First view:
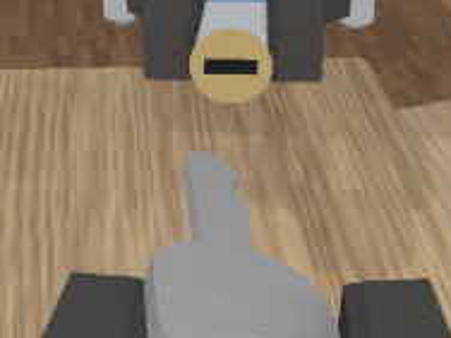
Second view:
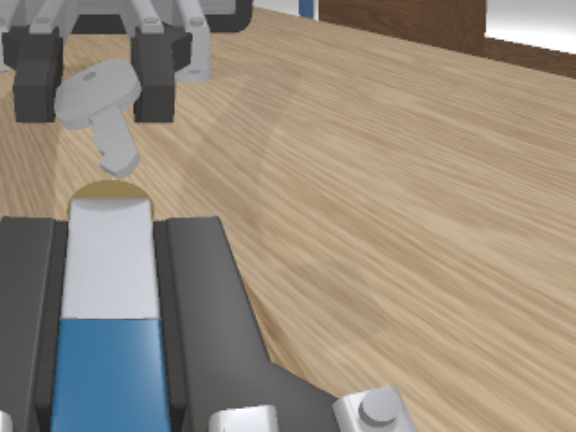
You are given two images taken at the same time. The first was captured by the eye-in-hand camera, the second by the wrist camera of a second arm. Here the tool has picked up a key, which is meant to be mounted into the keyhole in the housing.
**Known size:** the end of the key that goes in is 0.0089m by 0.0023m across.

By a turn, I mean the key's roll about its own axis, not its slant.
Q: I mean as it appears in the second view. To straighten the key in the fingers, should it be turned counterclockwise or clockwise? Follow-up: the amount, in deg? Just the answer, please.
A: clockwise, 24 degrees
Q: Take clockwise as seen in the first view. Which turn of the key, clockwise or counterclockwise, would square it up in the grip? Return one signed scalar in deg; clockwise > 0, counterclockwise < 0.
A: -24
